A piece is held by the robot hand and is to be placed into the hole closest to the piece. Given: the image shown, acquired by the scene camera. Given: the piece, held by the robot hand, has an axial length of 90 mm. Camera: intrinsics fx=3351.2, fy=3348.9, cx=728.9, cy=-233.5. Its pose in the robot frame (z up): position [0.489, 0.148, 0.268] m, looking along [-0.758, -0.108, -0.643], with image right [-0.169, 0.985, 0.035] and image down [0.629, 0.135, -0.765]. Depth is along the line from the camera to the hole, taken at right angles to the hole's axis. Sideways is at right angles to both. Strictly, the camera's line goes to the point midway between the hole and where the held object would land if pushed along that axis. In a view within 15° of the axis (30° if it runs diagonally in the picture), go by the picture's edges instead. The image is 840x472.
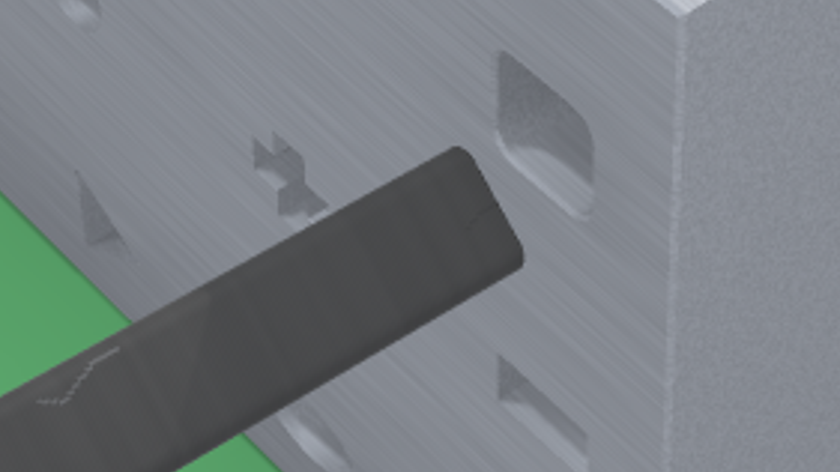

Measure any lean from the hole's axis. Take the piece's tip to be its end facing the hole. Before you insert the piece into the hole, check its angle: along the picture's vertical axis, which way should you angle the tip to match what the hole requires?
Up

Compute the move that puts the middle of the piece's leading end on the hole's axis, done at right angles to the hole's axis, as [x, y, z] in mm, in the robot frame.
[-1.9, -2.5, 0.3]

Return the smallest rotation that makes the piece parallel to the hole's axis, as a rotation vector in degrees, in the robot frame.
[2, 3, 0]

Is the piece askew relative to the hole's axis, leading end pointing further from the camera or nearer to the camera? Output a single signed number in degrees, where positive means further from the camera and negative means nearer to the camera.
+3
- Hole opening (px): (541, 136)
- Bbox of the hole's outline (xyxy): [493, 43, 591, 228]
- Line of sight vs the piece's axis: 62°
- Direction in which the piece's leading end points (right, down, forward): [0.73, -0.36, 0.58]
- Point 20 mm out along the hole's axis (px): (366, 245)
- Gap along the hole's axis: 10.9 mm
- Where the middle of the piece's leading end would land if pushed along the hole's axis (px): (564, 157)
